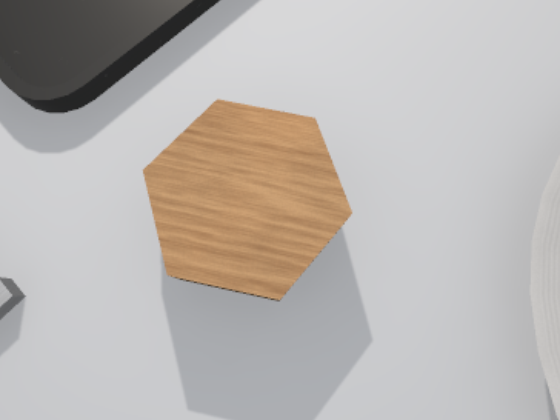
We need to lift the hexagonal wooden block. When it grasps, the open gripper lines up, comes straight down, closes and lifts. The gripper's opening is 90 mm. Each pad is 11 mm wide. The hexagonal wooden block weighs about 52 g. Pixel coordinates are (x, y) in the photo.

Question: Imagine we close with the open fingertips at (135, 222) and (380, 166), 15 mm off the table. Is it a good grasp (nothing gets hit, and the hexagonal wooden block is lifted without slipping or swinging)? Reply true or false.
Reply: true
